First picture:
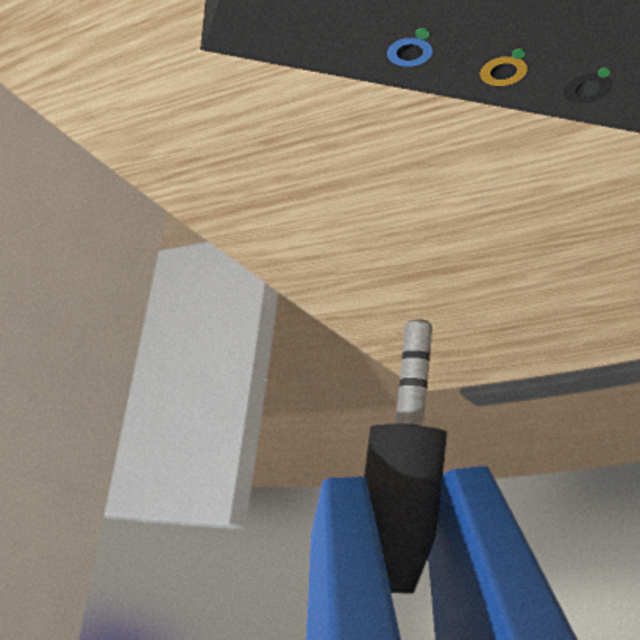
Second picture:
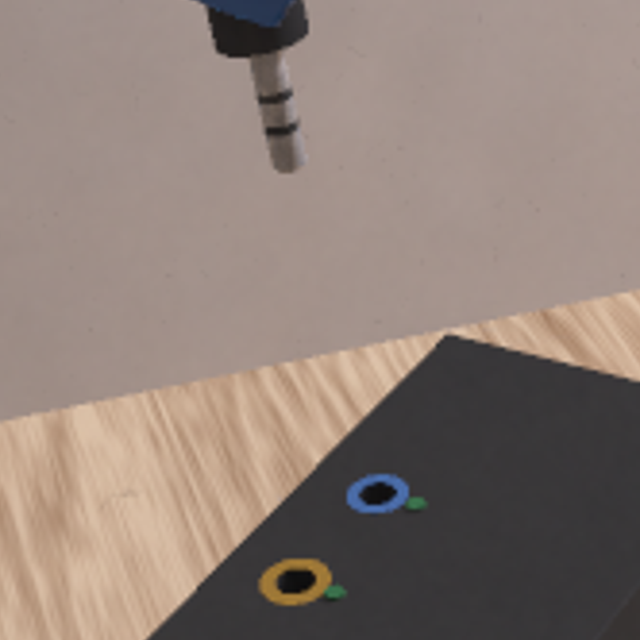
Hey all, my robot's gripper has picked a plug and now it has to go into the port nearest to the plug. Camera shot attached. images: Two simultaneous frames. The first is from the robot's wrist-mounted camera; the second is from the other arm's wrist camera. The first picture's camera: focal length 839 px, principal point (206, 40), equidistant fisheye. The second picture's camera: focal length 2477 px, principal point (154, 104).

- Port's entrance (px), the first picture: (409, 52)
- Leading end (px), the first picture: (419, 321)
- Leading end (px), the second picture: (290, 168)
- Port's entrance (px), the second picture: (377, 494)
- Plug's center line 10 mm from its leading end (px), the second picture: (270, 76)
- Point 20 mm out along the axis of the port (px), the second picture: (353, 338)
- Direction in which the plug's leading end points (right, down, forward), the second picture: [0.22, 0.92, 0.34]
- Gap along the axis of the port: 40.0 mm
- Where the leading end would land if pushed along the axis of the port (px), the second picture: (343, 489)
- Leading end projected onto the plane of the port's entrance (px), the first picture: (404, 68)
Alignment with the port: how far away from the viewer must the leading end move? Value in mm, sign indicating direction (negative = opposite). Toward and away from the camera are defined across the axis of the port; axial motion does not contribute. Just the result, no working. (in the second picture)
-1.8
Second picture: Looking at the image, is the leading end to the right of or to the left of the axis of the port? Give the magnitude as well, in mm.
Left, 3.6 mm
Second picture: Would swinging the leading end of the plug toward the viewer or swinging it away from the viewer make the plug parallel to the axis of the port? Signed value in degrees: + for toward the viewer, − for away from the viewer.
-7
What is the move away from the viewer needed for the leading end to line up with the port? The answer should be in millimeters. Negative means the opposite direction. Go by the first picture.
-3.9
